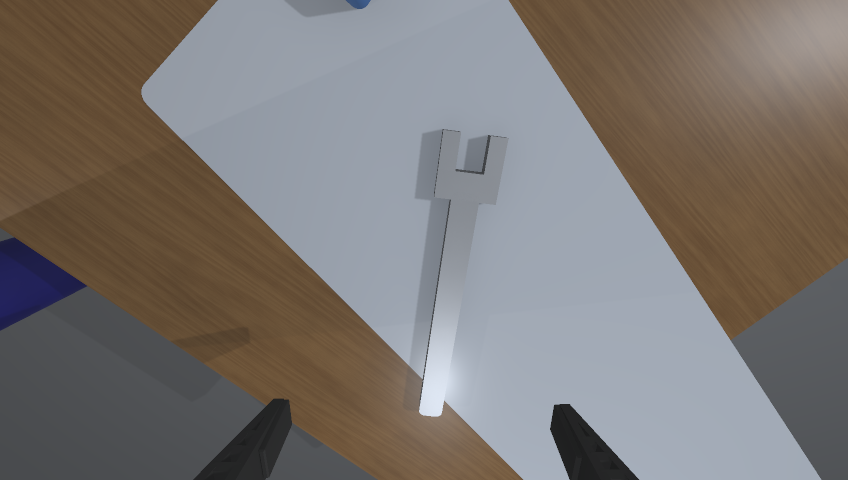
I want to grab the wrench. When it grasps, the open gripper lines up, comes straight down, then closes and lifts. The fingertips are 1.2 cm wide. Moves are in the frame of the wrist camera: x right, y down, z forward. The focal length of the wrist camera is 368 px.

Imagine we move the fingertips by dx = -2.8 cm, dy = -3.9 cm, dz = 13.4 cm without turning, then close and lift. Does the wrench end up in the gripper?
No.
